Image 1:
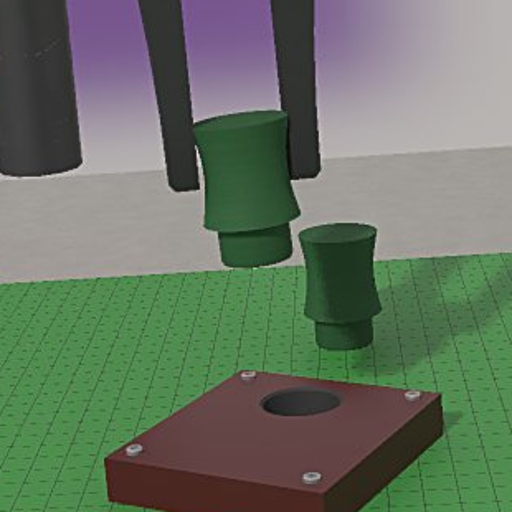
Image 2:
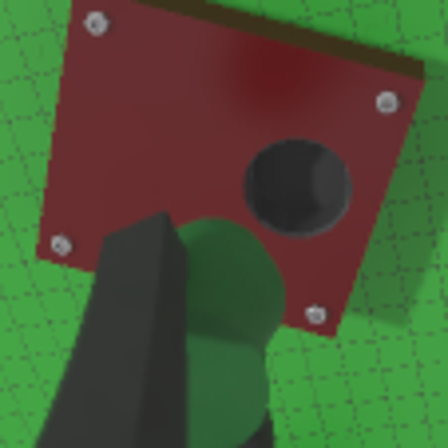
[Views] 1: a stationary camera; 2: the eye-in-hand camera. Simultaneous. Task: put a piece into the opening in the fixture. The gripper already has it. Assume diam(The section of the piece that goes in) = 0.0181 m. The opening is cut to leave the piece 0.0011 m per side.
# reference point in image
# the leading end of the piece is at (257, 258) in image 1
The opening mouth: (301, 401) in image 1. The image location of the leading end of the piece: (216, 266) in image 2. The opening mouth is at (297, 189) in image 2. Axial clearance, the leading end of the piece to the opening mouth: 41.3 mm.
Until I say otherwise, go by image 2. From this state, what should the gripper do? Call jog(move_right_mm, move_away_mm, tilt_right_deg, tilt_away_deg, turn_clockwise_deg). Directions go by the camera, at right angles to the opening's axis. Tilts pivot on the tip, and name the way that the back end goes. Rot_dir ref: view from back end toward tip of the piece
jog(11.1, 3.6, 0, 3, 0)
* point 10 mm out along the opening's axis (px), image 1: (298, 364)
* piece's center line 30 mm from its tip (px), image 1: (241, 141)
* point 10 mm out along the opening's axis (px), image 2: (293, 212)
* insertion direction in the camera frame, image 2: [0.14, -0.54, 0.83]
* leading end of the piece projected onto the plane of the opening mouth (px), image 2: (246, 160)
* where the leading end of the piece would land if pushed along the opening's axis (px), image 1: (270, 414)
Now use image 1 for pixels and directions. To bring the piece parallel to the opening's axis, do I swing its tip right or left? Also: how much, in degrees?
left, 3°
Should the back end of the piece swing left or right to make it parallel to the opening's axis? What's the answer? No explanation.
right
